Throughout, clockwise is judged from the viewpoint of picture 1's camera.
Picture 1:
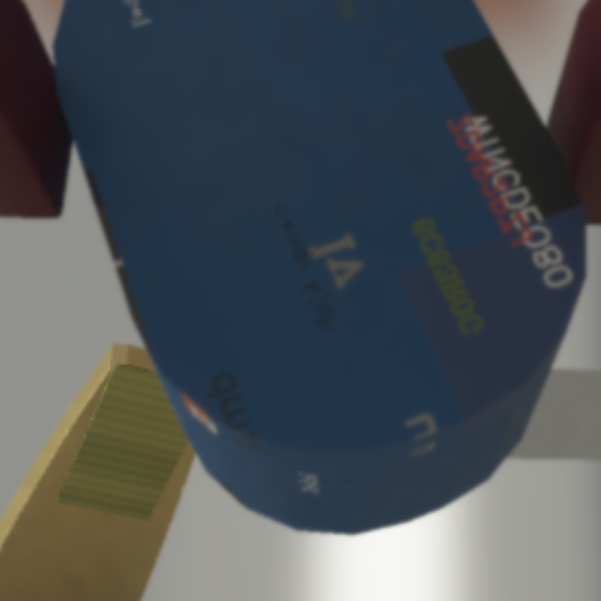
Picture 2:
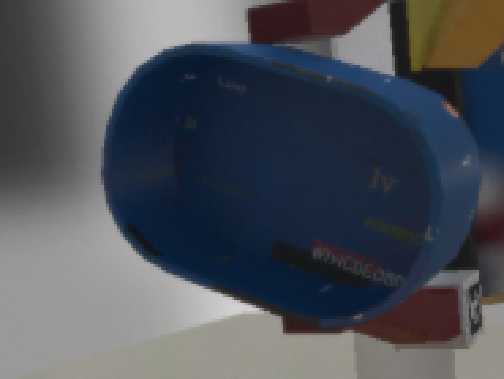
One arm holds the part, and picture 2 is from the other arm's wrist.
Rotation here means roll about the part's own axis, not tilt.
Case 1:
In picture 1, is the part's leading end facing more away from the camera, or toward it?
away
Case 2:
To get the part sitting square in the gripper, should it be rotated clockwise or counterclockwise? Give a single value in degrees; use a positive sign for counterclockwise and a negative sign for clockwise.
-23
